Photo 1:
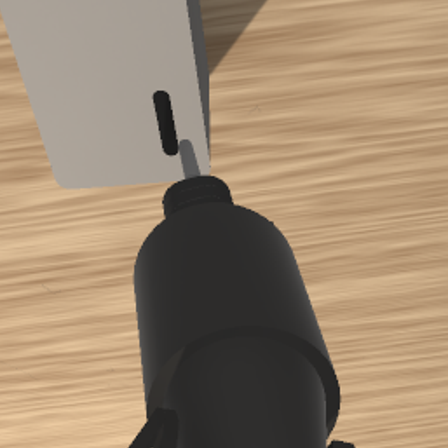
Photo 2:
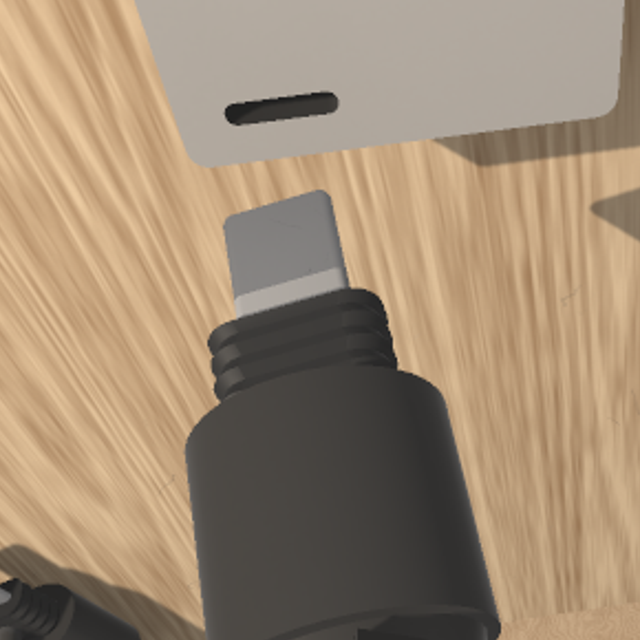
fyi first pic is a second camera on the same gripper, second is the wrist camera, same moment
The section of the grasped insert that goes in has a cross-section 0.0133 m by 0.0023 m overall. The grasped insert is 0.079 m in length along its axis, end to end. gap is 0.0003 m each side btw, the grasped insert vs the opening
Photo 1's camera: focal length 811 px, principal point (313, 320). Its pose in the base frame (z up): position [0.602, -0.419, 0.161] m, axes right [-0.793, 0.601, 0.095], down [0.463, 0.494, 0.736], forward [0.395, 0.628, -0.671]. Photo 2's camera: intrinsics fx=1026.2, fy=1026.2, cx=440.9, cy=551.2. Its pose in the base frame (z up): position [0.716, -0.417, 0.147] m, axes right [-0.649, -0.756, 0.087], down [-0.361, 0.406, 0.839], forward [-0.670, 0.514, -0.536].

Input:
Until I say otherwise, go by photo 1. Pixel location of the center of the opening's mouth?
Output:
(166, 124)
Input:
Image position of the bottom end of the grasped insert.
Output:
(192, 171)
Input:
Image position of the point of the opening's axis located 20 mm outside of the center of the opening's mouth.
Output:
(162, 193)
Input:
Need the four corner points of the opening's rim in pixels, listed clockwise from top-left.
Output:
(151, 91), (168, 90), (180, 154), (164, 155)
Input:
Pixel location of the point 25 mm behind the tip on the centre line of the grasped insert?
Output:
(211, 255)
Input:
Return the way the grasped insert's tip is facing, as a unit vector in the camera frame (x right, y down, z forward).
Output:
[-0.22, -0.64, 0.73]
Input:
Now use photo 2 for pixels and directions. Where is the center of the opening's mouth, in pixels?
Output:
(281, 108)
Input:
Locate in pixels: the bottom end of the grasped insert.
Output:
(276, 209)
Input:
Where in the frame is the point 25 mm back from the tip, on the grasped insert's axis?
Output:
(307, 381)
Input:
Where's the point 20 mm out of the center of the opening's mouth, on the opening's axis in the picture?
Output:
(282, 219)
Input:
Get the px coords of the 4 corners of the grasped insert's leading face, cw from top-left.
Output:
(223, 217), (323, 187), (328, 201), (230, 230)
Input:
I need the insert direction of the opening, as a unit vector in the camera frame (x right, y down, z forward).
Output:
[-0.09, -0.84, 0.54]
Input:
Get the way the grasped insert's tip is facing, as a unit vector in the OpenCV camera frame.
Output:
[-0.20, -0.88, 0.42]
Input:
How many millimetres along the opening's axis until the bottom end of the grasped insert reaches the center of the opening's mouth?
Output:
12 mm
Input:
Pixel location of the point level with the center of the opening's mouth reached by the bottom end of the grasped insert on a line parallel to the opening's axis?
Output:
(276, 143)
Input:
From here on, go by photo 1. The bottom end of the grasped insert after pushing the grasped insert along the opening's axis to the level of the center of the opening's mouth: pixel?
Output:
(193, 130)
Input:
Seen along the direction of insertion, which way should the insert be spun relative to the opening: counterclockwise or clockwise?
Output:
It should be spun clockwise.
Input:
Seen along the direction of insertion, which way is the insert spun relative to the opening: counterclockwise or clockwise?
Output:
It's spun counterclockwise.
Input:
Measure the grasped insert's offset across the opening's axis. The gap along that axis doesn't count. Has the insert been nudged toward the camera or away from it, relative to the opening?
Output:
Away from it
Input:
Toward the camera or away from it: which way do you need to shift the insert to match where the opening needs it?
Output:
Toward
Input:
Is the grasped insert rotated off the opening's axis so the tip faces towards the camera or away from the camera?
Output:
away
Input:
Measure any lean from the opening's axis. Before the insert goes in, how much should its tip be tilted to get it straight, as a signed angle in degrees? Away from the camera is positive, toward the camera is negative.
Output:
-7°
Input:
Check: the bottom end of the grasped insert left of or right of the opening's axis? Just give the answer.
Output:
right
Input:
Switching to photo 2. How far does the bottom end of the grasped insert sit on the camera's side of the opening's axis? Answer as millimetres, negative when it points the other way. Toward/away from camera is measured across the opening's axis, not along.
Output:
-5
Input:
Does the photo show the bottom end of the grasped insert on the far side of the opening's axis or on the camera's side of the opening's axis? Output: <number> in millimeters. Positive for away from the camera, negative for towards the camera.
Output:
5
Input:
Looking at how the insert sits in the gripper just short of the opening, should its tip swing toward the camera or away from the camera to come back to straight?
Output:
Its tip should swing 6° away from the camera.
